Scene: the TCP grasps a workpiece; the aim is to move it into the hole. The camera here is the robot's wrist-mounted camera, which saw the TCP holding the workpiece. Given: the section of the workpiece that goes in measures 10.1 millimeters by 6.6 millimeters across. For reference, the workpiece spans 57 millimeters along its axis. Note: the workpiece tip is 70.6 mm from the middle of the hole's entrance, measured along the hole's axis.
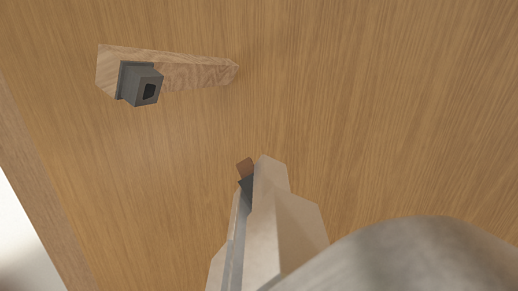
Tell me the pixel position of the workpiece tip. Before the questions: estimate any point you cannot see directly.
(244, 161)
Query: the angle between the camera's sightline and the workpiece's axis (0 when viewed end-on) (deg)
74.0°
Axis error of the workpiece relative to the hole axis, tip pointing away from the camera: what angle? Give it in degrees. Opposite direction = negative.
+12.4
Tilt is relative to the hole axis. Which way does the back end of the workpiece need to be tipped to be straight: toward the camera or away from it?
The back end needs to be tipped away from the camera.
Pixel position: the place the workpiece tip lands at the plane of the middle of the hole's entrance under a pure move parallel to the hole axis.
(154, 93)
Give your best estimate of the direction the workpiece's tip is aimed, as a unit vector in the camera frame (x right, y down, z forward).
[-0.42, -0.85, 0.32]
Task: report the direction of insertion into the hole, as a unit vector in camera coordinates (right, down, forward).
[-0.80, -0.59, 0.09]
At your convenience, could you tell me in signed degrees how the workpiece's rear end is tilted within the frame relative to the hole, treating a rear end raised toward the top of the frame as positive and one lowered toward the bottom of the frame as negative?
-27.0°
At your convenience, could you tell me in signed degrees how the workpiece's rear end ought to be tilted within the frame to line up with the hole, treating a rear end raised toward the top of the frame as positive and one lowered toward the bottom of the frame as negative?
+27.0°
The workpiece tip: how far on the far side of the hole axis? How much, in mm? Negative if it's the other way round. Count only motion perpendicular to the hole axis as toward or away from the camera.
+4.3
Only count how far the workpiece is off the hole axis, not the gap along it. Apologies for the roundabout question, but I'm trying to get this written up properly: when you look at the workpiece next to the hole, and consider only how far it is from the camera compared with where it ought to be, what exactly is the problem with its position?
It's too far from the camera
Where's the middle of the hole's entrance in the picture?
(149, 91)
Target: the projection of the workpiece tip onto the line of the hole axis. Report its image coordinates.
(242, 162)
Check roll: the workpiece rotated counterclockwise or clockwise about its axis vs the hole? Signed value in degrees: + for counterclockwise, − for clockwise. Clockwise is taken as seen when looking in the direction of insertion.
-19.2
